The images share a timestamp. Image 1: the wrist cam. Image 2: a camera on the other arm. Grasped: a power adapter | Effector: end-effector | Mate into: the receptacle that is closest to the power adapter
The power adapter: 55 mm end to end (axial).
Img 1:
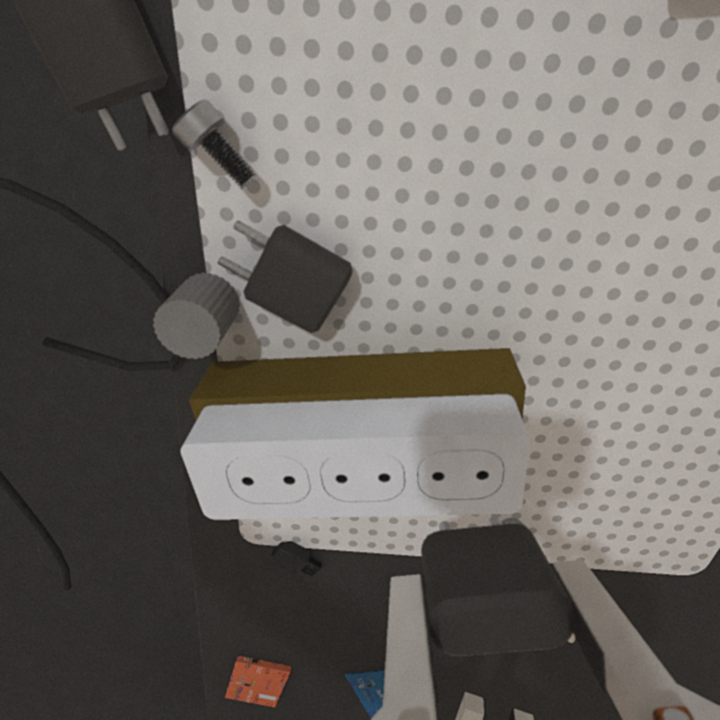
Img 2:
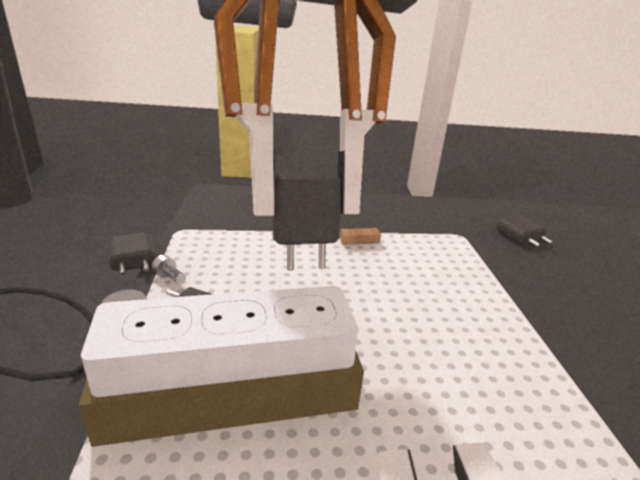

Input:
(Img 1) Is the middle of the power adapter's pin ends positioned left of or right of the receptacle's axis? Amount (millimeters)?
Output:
0 mm
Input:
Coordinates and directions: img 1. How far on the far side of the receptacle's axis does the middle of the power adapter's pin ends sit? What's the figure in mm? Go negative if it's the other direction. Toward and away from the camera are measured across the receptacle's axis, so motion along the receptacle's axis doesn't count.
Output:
-3
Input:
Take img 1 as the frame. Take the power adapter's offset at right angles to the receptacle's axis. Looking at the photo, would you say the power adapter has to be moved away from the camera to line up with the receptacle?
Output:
Yes
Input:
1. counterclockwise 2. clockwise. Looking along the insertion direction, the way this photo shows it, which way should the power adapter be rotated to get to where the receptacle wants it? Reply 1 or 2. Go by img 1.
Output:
2
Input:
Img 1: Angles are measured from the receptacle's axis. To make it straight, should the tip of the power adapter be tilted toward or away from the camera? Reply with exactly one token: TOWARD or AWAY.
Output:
TOWARD
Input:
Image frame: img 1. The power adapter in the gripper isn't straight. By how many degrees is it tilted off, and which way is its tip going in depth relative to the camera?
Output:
21°, tip away from the camera
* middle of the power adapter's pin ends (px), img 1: [469, 523]
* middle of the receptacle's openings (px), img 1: [460, 475]
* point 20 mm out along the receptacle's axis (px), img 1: [466, 512]
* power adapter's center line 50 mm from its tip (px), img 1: [499, 617]
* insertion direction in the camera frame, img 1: [0.04, -0.51, 0.86]
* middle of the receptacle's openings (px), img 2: [305, 310]
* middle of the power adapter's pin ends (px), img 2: [306, 269]
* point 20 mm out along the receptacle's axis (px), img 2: [306, 283]
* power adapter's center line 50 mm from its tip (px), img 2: [306, 183]
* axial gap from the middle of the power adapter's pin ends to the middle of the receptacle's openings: 27 mm
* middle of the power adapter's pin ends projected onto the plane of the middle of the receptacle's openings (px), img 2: [304, 306]
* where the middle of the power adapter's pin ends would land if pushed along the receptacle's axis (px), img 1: [460, 470]
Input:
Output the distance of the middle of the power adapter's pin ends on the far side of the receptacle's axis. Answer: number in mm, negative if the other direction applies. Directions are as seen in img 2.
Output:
3
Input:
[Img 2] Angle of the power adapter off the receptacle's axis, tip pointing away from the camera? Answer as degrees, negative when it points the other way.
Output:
-21
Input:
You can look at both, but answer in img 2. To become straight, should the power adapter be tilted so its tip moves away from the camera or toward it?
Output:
It should be tilted so its tip moves away from the camera.
